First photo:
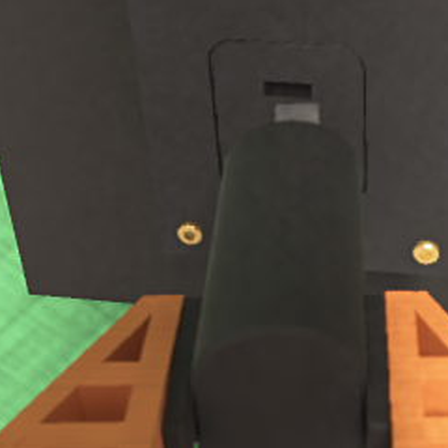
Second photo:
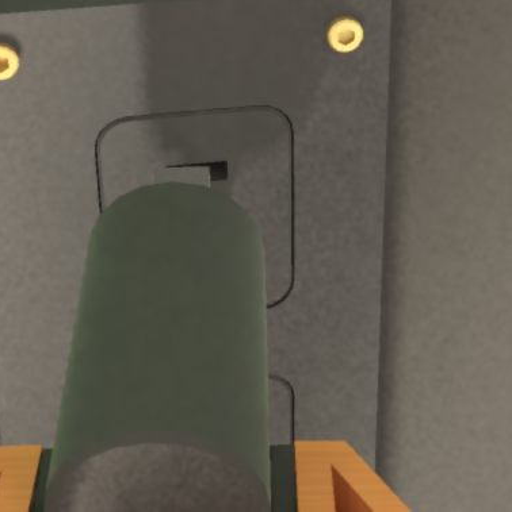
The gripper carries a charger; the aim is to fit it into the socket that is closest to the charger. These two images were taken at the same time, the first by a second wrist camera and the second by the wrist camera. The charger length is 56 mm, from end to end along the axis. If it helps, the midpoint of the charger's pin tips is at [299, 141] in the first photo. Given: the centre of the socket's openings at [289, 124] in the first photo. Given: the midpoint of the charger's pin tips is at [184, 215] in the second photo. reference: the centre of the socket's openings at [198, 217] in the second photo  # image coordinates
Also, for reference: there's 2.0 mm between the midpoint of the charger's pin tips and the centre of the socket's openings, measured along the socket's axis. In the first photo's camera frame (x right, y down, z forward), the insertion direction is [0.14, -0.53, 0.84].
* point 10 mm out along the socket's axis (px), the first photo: [276, 163]
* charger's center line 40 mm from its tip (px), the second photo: [169, 446]
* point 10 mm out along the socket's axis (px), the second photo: [208, 262]
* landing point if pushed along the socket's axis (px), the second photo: [183, 207]
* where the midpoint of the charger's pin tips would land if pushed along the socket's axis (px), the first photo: [301, 134]

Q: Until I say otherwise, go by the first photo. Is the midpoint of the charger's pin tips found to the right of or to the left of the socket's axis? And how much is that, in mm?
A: right, 2 mm

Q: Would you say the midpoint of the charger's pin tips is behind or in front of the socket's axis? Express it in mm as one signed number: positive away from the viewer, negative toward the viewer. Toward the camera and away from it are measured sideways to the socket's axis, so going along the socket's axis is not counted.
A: 1

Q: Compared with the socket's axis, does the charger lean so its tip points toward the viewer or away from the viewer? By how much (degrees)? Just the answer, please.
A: away, 3.9°

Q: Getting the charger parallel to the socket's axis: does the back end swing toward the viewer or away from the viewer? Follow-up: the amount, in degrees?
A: away, 3.9°

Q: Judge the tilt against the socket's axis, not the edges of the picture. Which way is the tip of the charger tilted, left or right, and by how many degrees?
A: Left, 7.6 degrees

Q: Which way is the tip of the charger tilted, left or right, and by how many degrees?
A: Left, 7.6 degrees

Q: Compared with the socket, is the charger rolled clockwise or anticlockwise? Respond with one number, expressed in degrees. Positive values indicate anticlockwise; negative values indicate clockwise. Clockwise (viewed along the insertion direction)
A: 0.0

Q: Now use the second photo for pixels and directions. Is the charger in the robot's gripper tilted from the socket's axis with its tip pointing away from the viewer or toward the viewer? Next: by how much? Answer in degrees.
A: toward, 0.3°

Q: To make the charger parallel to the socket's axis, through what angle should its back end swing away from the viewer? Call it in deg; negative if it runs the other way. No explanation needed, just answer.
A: -0.3
